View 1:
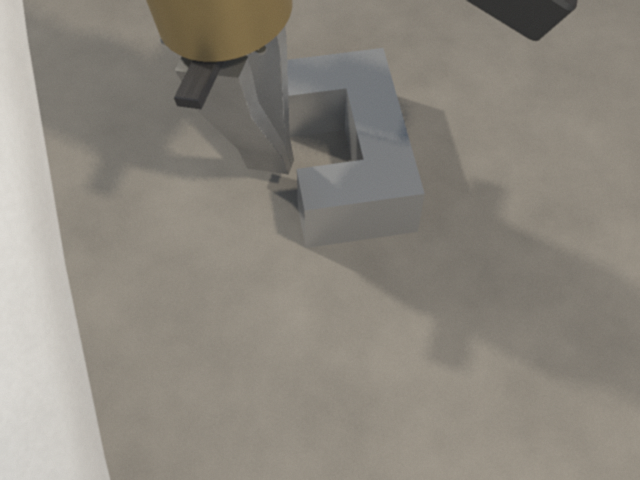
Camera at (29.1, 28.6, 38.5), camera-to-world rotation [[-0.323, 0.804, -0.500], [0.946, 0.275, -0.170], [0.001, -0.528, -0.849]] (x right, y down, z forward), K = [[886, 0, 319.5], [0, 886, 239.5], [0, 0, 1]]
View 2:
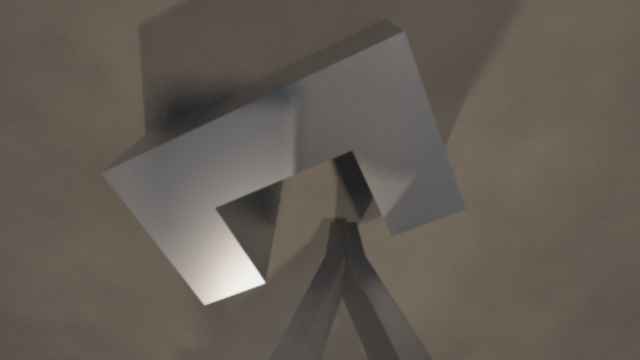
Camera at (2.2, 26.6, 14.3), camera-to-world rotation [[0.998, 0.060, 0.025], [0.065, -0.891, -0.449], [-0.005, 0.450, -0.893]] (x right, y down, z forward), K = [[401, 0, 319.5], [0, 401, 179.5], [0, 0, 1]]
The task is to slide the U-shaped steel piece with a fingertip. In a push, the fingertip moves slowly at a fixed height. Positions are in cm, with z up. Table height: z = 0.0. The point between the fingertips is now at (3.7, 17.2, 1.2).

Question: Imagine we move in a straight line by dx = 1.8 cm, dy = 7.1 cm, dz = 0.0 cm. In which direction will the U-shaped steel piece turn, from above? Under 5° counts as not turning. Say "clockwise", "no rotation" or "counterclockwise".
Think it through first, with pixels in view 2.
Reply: The push goes from (342, 244) to (416, 65).
In view 2, it goes mostly up.
The center of mass is at (284, 156). Projected to the push's height, it's at (286, 151).
The push's line passes right of the center of mass.
Pushing up, right of the center of mass, turns it counterclockwise.
Answer: counterclockwise
